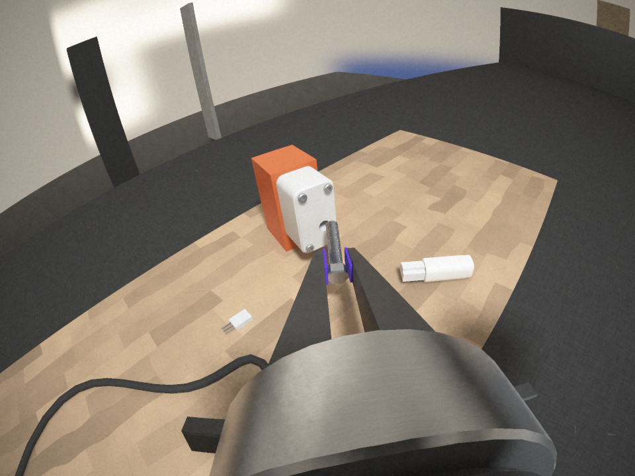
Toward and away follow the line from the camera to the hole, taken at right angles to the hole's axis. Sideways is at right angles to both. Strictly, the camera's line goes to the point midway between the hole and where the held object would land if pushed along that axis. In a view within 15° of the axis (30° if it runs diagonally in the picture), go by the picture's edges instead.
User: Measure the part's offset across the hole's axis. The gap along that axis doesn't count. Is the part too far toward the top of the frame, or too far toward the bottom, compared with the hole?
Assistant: Too far toward the top
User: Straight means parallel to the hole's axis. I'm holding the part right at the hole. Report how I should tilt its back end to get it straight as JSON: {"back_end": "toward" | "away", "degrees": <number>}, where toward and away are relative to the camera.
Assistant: {"back_end": "away", "degrees": 8}
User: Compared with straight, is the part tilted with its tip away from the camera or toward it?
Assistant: It's tilted with its tip away from the camera.
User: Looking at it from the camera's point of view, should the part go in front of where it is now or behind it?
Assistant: behind
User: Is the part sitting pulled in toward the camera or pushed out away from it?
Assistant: Pulled in toward the camera, 5 mm.
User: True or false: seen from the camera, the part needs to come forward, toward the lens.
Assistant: False
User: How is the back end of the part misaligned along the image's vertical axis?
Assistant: Tilted down
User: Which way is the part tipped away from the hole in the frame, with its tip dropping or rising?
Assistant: rising
